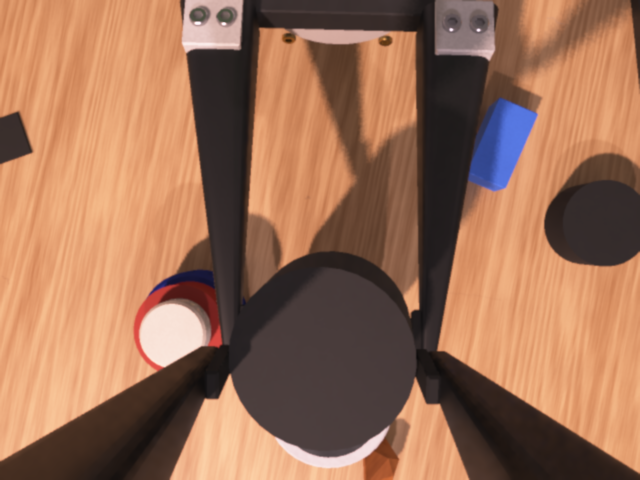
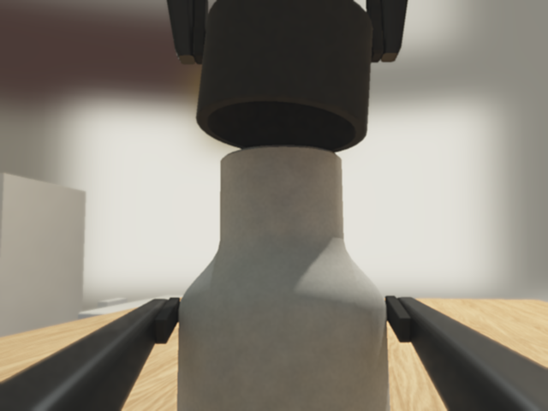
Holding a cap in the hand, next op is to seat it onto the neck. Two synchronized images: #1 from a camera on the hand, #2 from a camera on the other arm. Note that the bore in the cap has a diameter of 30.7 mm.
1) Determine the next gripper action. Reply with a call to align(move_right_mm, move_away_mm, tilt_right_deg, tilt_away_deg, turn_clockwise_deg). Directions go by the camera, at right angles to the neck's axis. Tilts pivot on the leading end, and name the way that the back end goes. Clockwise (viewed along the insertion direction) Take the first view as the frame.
align(-0.7, 18.0, 5, -3, 0)
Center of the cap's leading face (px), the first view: [331, 329]
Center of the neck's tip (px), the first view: [329, 406]
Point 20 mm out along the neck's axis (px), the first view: [329, 440]
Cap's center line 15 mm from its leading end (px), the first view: [324, 348]
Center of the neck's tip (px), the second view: [280, 160]
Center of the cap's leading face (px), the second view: [281, 130]
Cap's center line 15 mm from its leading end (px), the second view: [286, 63]
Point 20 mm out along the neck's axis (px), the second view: [280, 80]
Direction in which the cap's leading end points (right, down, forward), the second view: [-0.08, 0.98, -0.20]
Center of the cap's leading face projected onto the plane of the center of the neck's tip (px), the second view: [281, 139]
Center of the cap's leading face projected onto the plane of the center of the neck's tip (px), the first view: [331, 327]
